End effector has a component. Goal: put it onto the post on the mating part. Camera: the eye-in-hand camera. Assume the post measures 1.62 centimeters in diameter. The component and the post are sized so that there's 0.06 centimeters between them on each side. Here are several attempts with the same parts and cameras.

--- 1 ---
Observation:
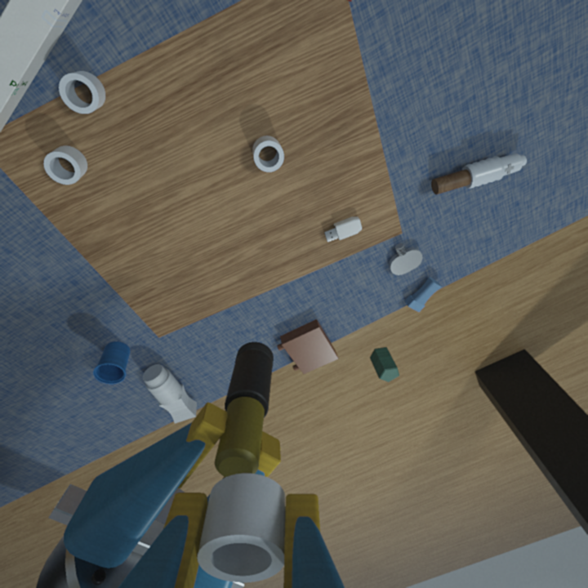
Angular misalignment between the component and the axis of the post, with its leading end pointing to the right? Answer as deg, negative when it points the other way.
-1.2
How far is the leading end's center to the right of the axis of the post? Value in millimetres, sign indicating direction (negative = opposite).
+5.6
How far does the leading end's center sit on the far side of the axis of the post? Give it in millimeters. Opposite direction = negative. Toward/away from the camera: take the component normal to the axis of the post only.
-1.0
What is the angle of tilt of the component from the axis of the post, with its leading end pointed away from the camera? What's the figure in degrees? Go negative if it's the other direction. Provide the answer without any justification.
-2.8
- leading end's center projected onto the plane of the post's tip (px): (251, 468)
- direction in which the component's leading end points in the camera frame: [-0.01, -0.46, 0.89]
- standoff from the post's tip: 10.9 mm

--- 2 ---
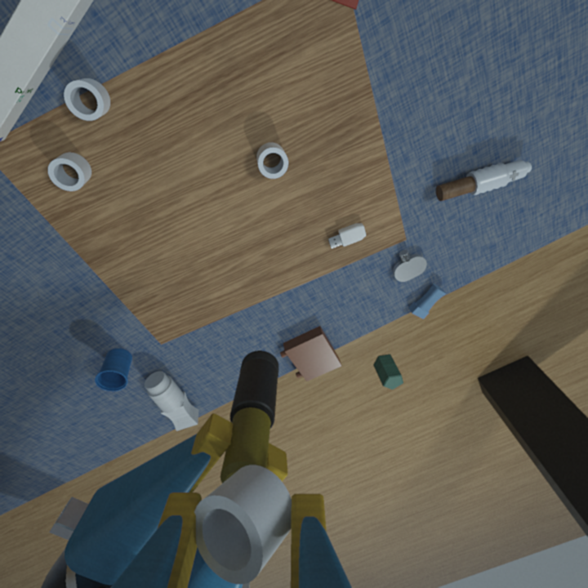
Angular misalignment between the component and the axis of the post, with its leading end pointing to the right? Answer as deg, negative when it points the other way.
+29.5
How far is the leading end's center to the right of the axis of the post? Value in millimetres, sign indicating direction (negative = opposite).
+7.1
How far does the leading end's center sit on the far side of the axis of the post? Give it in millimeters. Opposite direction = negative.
-1.2
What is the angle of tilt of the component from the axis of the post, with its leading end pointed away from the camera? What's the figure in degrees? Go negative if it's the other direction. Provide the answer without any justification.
+16.0
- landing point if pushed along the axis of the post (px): (262, 482)
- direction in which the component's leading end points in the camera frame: [0.46, -0.05, 0.89]
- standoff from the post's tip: 7.2 mm

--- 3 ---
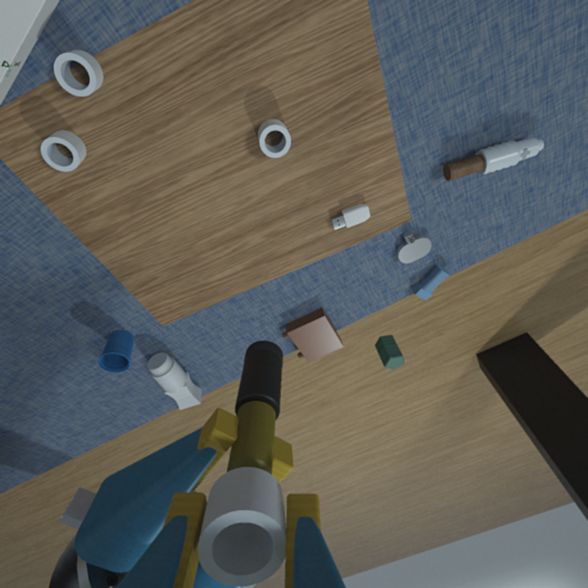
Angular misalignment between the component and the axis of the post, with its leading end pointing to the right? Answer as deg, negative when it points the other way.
-2.4
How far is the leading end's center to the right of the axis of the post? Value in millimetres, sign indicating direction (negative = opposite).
+0.1
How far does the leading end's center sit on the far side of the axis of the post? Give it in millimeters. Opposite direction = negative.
+0.2
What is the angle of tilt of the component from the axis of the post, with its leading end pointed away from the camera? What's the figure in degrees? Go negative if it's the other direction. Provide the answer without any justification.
+17.9
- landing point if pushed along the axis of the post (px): (249, 478)
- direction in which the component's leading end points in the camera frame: [-0.08, -0.17, 0.98]
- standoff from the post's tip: 7.7 mm

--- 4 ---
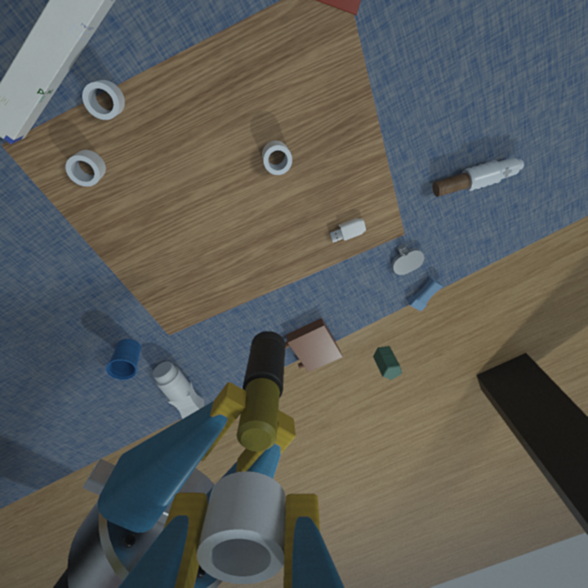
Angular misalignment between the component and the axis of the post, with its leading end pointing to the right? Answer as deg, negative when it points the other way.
0.0
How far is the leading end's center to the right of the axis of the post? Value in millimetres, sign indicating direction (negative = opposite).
0.0
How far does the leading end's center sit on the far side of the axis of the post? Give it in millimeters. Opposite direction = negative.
0.0
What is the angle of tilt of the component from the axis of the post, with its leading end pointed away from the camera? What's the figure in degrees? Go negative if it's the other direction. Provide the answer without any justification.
0.0
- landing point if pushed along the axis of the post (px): (256, 440)
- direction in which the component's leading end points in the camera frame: [0.00, -0.40, 0.92]
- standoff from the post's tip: 24.7 mm

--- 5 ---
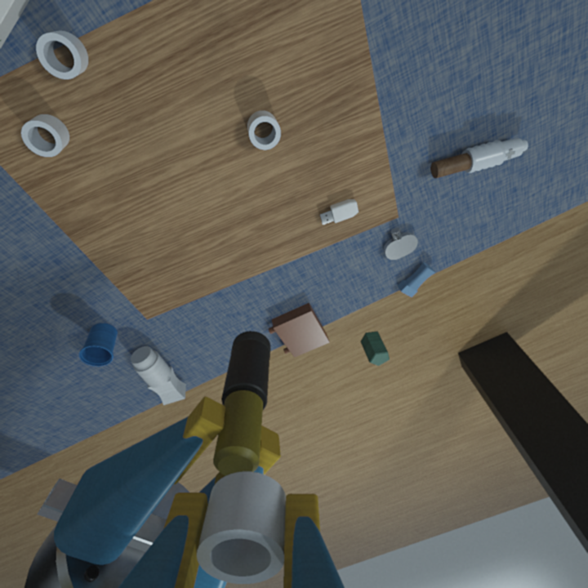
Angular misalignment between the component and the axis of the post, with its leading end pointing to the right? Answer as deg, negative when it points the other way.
+2.2
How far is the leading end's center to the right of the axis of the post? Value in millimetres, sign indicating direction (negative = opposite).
+5.6
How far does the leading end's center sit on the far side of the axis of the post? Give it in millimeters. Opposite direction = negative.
+3.5
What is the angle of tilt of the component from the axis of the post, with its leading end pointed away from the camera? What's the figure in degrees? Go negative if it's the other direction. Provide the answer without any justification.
+4.0
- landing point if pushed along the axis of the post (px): (250, 474)
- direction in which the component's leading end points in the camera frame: [0.00, -0.40, 0.92]
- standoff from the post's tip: 8.4 mm

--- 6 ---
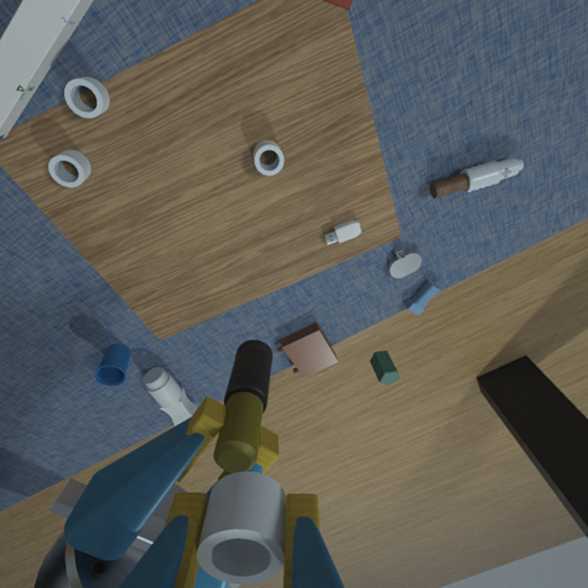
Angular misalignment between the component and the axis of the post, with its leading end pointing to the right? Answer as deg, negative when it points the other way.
0.0
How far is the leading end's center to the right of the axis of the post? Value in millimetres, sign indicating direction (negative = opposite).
+6.9
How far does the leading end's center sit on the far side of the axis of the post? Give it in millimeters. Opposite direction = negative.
+0.2
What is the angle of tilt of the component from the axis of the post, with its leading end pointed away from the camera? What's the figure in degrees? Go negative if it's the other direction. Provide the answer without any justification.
0.0
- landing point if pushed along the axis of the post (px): (253, 464)
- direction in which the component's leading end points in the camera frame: [0.00, -0.40, 0.92]
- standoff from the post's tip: 13.4 mm

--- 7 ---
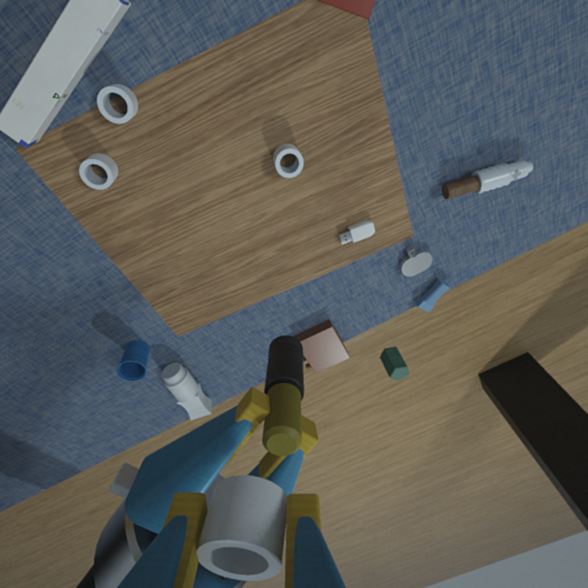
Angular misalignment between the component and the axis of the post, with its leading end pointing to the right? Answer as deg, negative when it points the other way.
+4.2
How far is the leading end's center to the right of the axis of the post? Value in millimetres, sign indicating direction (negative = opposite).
-9.6
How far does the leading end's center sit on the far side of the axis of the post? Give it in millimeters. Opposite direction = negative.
-3.2
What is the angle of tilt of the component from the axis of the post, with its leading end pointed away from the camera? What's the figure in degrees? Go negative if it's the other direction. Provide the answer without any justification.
-8.4
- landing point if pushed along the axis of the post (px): (258, 437)
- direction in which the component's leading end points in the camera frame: [0.09, -0.52, 0.85]
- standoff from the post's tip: 25.5 mm

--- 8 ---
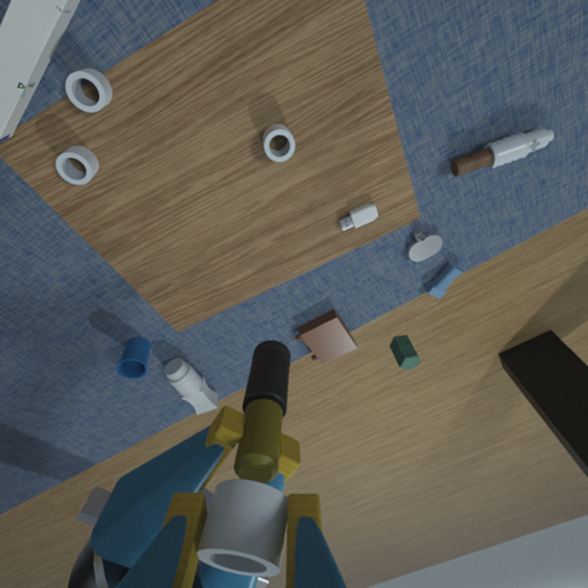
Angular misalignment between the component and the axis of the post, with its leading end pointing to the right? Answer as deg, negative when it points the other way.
+4.4
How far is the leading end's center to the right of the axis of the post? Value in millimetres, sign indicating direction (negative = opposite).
+0.1
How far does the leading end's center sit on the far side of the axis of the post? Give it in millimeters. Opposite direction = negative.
-1.7
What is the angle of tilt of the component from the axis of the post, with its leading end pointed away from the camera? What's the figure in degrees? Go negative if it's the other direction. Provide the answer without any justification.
-14.1
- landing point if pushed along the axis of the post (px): (255, 470)
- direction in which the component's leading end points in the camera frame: [0.14, -0.64, 0.76]
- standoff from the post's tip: 9.2 mm
